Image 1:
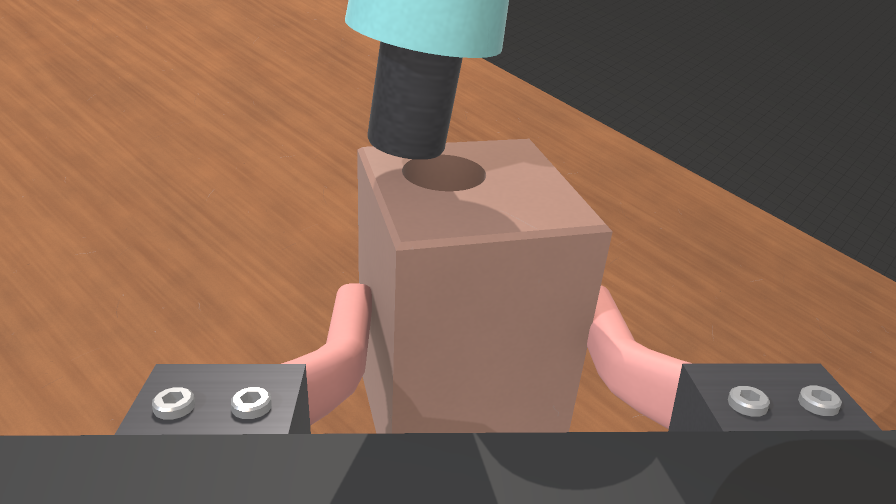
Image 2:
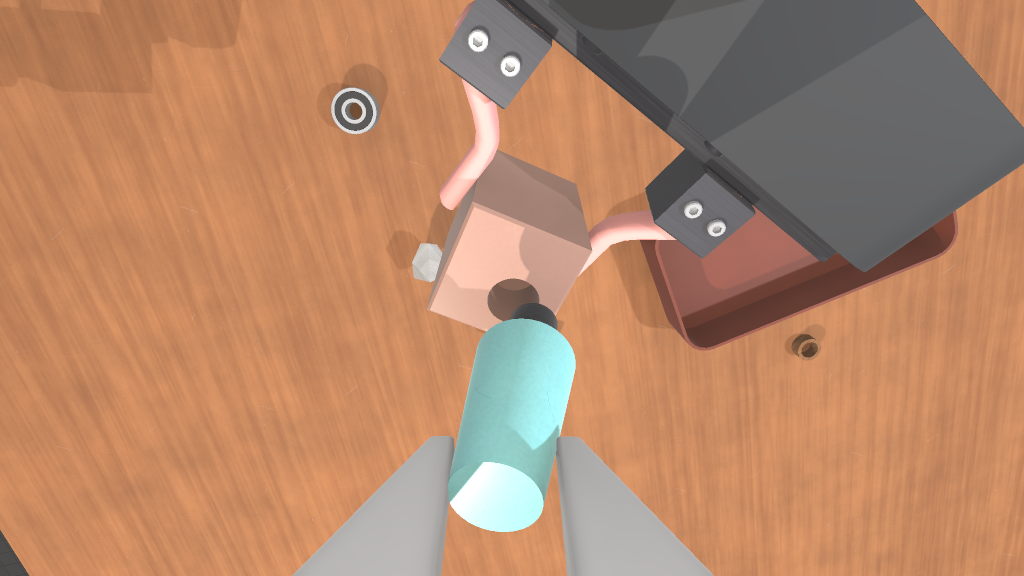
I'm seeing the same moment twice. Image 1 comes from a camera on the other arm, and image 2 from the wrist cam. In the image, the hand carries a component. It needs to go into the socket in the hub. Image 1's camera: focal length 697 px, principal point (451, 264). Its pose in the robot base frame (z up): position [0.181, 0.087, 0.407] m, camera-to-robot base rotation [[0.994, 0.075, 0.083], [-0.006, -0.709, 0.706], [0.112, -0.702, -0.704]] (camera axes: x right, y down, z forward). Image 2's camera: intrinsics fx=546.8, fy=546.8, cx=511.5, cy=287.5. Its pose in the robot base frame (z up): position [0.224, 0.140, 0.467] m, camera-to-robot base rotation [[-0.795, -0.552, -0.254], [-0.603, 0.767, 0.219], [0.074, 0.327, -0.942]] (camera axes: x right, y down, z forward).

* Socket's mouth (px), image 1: (444, 172)
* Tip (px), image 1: (405, 144)
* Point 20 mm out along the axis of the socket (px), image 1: (452, 38)
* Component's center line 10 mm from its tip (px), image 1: (417, 78)
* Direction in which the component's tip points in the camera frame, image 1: [-0.19, 0.85, 0.49]
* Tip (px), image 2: (534, 322)
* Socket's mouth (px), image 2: (513, 301)
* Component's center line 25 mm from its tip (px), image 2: (519, 387)
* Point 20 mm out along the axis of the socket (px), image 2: (511, 350)
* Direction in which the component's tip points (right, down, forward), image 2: [0.15, -0.47, 0.87]
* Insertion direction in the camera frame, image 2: [0.02, -0.51, 0.86]
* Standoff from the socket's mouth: 4.4 mm
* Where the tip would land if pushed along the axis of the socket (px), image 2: (533, 312)
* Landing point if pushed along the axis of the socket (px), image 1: (404, 171)
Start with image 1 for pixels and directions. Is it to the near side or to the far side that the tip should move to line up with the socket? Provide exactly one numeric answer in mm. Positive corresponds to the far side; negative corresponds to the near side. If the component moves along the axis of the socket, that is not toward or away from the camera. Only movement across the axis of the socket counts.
0.6
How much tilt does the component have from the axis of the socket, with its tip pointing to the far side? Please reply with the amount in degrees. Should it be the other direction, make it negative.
-3
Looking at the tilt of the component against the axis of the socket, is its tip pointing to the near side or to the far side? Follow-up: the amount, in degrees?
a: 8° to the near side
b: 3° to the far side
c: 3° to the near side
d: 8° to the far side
c
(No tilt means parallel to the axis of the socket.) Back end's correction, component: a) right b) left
b
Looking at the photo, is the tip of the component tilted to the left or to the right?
To the left.
